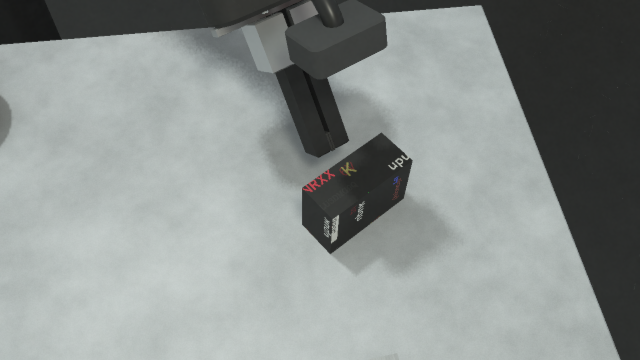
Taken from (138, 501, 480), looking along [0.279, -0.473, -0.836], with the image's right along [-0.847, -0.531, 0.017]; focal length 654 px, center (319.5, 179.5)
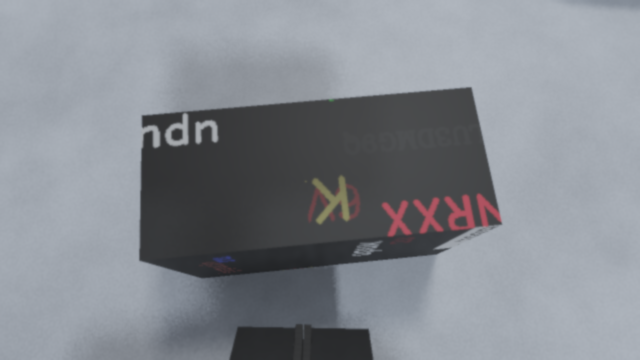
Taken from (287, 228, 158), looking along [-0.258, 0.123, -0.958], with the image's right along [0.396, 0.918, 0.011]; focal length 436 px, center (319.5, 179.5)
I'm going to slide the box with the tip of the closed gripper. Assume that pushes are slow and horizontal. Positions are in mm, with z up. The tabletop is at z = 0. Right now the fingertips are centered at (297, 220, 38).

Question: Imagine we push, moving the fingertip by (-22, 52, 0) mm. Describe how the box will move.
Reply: It slides, and turns counterclockwise by about 20° (seen from above).

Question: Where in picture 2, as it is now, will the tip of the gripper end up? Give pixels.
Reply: (444, 204)
